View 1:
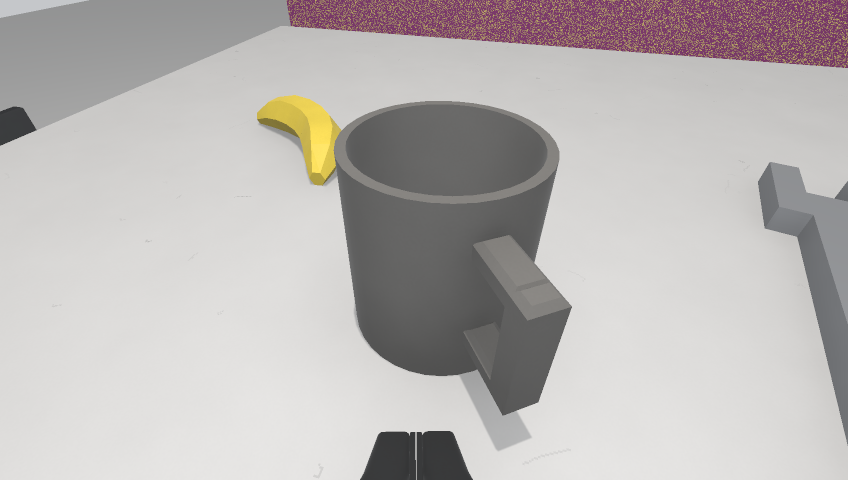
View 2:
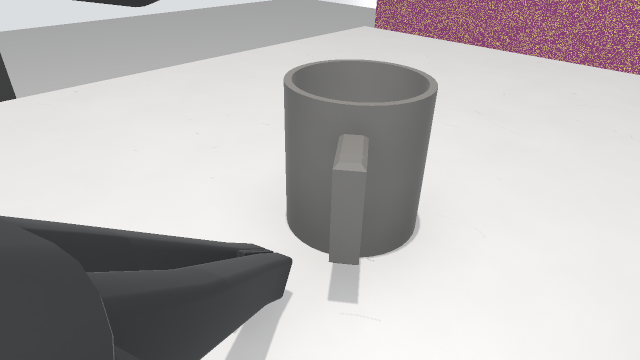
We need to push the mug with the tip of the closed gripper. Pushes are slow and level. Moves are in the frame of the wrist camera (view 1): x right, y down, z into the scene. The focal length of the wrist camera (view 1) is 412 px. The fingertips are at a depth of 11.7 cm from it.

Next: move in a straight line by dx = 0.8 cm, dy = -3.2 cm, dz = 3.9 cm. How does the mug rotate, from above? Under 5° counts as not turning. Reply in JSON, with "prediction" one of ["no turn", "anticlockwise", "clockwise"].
{"prediction": "no turn"}
